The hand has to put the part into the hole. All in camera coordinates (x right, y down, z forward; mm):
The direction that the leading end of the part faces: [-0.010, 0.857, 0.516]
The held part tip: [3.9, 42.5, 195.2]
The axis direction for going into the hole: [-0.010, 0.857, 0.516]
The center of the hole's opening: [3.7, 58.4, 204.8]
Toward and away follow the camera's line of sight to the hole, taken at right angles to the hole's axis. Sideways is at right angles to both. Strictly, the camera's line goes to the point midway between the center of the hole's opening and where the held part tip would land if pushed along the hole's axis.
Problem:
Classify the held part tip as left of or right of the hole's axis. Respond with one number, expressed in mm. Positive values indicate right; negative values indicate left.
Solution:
0.0
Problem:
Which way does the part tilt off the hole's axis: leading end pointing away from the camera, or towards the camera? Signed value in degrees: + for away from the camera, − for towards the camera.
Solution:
0
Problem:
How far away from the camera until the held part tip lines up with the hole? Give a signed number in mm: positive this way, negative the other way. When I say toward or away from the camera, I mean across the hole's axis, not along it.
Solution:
0.0
